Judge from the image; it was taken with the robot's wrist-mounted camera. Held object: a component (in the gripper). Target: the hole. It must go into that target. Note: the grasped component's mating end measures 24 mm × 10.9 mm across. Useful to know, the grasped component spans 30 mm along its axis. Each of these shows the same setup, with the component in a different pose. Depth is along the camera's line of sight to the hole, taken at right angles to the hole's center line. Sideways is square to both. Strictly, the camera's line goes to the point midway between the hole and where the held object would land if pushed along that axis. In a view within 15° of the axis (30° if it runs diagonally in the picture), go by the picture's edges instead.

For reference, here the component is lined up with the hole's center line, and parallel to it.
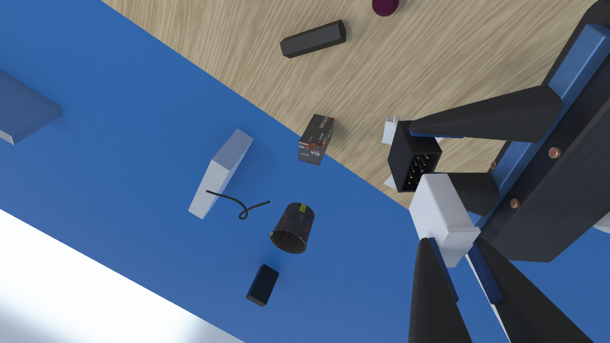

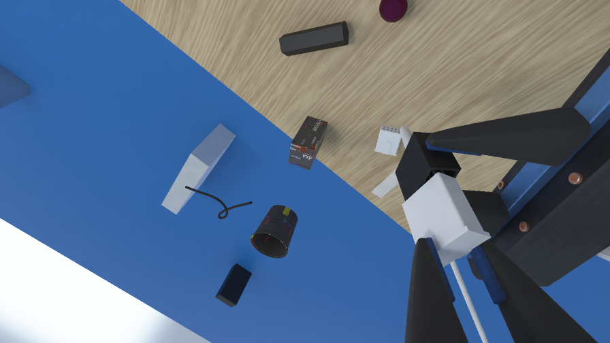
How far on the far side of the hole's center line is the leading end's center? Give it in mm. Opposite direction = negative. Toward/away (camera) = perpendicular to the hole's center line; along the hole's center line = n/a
0.3

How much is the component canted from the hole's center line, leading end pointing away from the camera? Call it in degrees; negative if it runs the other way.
0

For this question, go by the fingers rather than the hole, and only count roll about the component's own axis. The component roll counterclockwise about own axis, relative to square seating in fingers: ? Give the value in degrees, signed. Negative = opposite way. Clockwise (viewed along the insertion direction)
-26

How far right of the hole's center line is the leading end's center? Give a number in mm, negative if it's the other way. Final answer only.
-2.3

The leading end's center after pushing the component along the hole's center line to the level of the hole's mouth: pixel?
[427, 191]

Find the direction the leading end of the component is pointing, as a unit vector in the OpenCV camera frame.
[-0.04, -0.71, 0.70]

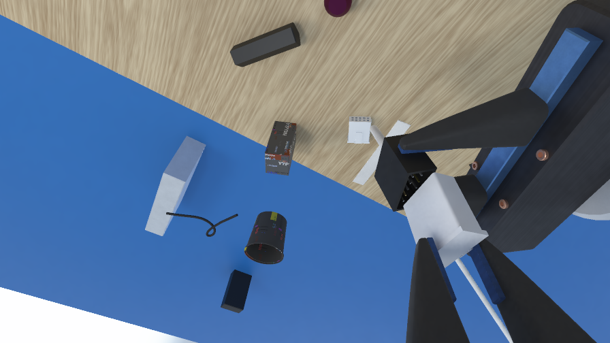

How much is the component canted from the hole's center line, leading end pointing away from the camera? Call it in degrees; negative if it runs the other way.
8

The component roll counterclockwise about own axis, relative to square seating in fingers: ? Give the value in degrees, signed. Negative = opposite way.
-19

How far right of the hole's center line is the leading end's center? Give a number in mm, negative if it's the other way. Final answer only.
4.6

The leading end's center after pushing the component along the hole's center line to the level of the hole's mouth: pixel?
[424, 187]

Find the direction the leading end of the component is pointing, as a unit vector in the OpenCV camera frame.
[-0.04, -0.71, 0.70]

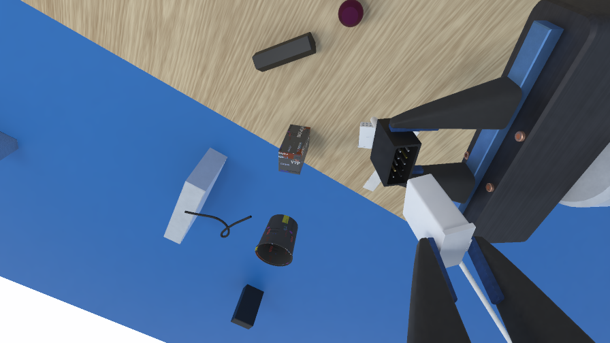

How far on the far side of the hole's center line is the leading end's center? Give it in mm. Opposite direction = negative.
-2.4

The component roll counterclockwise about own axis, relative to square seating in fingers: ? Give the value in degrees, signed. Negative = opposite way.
8

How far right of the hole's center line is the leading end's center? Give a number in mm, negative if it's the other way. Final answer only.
-1.0

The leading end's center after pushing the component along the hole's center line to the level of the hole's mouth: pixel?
[398, 164]

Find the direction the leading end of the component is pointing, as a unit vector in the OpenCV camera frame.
[-0.21, -0.66, 0.72]

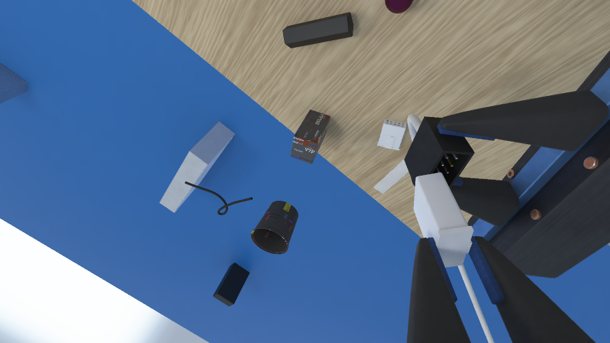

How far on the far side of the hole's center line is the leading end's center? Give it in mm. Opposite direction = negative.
3.5

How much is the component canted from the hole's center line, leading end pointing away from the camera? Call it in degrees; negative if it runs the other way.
0

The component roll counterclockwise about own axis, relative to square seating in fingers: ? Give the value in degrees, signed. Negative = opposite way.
13

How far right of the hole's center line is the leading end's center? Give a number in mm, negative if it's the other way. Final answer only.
-9.6

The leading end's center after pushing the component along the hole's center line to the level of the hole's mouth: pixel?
[424, 187]

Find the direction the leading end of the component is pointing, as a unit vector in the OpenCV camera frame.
[-0.04, -0.71, 0.70]
